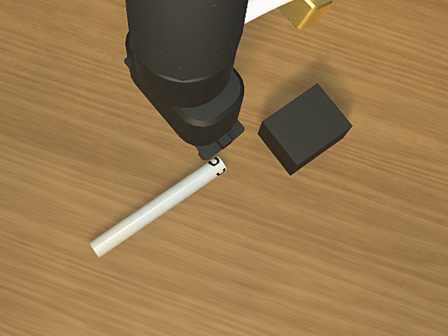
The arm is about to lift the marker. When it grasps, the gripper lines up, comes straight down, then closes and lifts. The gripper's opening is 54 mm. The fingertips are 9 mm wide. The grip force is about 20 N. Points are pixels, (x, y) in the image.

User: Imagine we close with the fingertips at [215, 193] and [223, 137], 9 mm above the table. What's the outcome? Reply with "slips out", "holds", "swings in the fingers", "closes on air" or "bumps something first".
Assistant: slips out
